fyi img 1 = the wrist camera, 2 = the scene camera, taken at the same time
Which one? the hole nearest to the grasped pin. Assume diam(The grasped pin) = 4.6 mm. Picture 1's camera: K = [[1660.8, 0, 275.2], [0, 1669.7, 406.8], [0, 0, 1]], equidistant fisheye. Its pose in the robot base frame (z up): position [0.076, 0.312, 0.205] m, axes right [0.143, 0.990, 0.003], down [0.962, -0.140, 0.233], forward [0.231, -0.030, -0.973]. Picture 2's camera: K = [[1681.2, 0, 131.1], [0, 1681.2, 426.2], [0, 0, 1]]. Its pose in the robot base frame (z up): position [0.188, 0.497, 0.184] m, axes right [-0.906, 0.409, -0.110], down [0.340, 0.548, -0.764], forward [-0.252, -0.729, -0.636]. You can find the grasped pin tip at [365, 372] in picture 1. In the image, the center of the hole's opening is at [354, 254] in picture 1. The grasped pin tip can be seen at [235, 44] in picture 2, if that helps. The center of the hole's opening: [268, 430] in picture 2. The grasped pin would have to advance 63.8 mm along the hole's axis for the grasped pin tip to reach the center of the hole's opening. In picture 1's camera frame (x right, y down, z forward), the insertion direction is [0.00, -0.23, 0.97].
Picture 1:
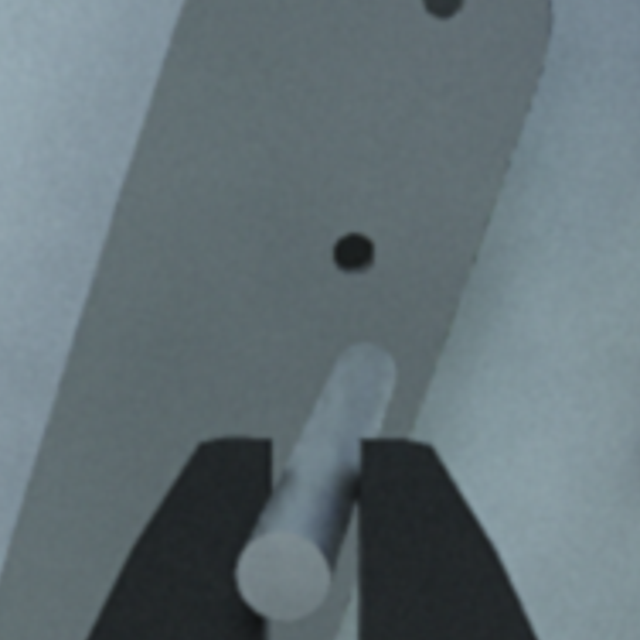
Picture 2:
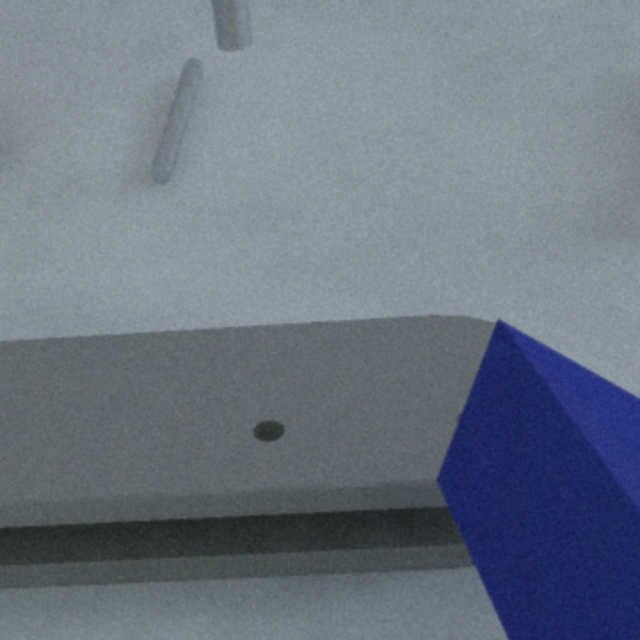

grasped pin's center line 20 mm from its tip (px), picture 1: [338, 440]
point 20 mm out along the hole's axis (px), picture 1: [363, 282]
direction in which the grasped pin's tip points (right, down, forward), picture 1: [0.14, -0.24, 0.96]
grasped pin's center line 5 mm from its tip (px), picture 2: [230, 7]
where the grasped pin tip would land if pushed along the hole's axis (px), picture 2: [264, 421]
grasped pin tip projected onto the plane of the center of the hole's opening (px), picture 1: [334, 252]
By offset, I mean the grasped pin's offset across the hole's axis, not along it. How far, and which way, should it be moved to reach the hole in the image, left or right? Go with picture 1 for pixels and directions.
2.3 mm right
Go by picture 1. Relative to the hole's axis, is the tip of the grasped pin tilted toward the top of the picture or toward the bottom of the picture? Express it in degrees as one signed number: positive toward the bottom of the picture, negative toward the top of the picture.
0
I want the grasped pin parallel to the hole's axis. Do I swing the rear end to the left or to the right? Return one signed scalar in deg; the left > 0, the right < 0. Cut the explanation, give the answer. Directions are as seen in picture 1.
-8
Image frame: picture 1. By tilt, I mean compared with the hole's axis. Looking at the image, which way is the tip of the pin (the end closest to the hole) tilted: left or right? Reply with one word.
right
